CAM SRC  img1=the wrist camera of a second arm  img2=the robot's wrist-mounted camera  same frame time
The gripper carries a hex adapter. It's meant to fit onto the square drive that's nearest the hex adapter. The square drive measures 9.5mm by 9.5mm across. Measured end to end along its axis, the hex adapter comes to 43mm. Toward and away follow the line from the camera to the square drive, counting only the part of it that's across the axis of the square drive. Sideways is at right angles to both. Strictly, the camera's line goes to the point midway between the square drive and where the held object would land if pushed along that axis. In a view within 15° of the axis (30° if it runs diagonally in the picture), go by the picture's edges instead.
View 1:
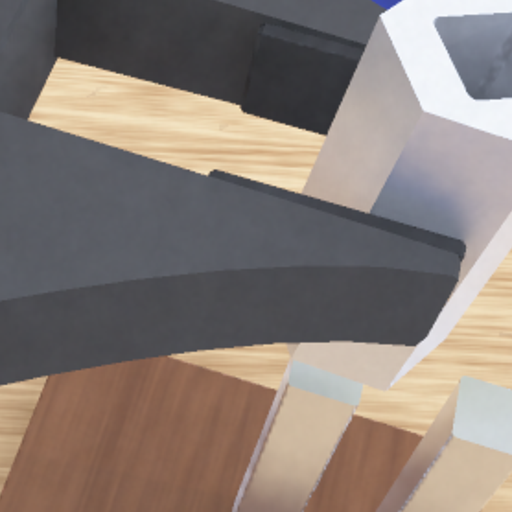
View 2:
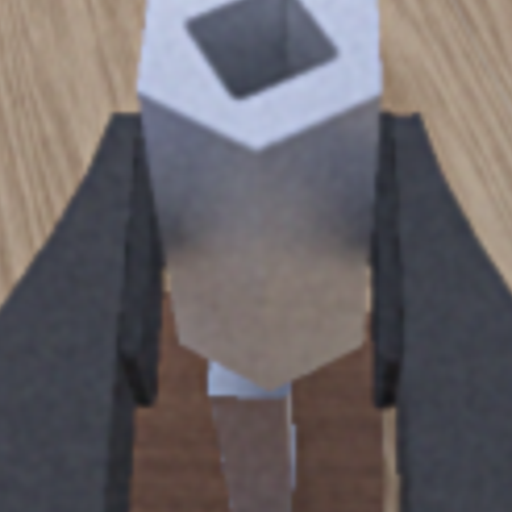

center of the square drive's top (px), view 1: [329, 365]
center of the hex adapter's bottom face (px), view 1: [353, 309]
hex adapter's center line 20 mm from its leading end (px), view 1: [411, 209]
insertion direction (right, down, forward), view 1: [-0.07, 0.58, 0.81]
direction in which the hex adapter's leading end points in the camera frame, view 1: [-0.13, 0.56, 0.82]
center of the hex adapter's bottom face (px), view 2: [272, 301]
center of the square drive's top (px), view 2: [249, 360]
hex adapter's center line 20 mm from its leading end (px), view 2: [267, 198]
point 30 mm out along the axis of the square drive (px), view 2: [237, 243]
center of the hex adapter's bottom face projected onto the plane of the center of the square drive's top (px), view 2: [275, 365]
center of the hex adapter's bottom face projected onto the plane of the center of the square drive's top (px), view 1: [319, 384]

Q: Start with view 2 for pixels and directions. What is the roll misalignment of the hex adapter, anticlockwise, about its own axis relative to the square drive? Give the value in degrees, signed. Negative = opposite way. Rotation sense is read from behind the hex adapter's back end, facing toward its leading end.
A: +29.7

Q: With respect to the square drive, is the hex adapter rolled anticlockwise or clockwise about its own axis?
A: anticlockwise

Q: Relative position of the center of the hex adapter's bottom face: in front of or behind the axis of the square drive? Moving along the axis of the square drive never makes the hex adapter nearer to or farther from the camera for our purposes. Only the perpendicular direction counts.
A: in front

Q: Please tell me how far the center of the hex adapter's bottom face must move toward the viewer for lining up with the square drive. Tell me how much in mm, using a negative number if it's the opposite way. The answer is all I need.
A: -1

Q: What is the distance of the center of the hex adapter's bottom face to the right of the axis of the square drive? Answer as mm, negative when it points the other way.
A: +3

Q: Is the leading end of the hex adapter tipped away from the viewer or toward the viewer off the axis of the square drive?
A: toward

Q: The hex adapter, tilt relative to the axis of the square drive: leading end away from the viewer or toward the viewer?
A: toward

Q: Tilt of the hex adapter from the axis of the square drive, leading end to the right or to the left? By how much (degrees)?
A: 0.3° left
